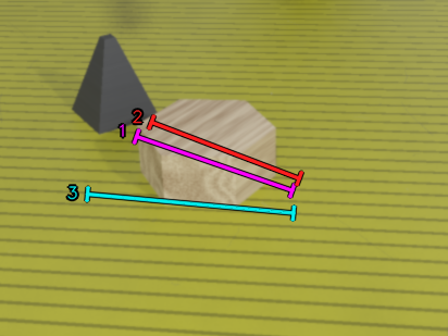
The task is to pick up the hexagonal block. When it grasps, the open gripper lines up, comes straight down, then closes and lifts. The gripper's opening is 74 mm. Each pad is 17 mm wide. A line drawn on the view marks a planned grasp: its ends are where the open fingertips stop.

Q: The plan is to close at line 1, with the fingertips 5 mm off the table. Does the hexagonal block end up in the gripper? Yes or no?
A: Yes
